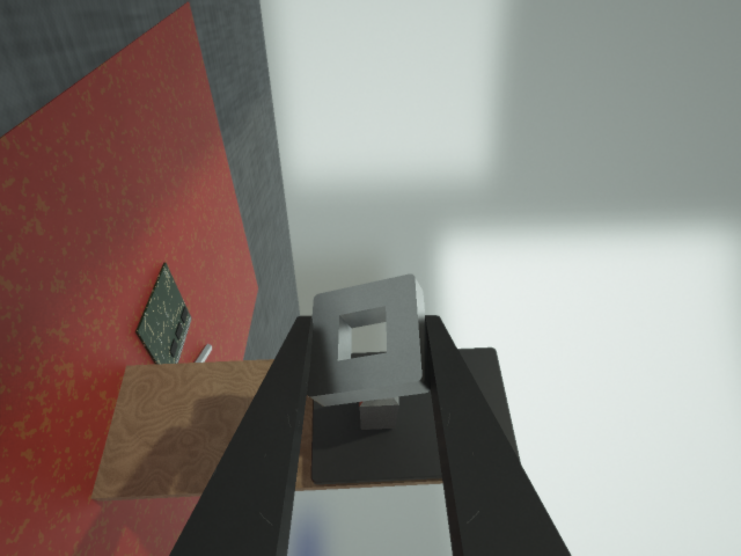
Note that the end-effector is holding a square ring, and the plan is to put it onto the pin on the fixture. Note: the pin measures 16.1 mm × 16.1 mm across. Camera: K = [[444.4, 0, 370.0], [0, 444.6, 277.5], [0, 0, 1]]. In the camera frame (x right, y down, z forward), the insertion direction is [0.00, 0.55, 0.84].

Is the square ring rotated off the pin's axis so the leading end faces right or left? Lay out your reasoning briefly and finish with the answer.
Leading end at (373, 345)
10 mm back along its center line: (363, 334)
If it were straight, that would be at (373, 333)
The difference has a component of 10.4 px left
At about 2.85 px/mm, that's 10.4 / 2.85 = 3.6 mm
Its rear end leans asin(3.6 / 10) = 21° that way, so its leading end points right
Final answer: right
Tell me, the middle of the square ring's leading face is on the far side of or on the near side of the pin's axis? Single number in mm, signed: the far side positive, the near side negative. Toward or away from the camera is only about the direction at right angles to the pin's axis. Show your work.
Leading end at (373, 345), pin at (378, 384)
Gap along the axis ≈ 26.1 mm
Pushed straight on, it lands at (373, 372)
Its miss has a component of 12.7 px to the far side
Scale that way ≈ 2.32 px/mm
Offset = 12.7 / 2.32 = 5.5 mm
Final answer: 5.5
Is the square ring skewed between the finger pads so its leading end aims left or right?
right
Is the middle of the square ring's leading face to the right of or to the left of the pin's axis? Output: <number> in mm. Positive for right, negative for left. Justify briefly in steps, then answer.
Leading end at (373, 345), pin at (378, 384)
Gap along the axis ≈ 26.1 mm
Pushed straight on, it lands at (373, 372)
Its miss has a component of 5.6 px left
Scale that way ≈ 2.41 px/mm
Offset = 5.6 / 2.41 = 2.3 mm
Final answer: -2.3
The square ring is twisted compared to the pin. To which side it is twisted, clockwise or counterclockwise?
Clockwise
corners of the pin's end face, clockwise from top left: (362, 371), (392, 370), (394, 399), (363, 400)
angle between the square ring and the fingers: 74°
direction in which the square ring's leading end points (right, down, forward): [0.36, 0.52, 0.77]
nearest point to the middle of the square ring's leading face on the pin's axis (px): (379, 360)
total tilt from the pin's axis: 21°
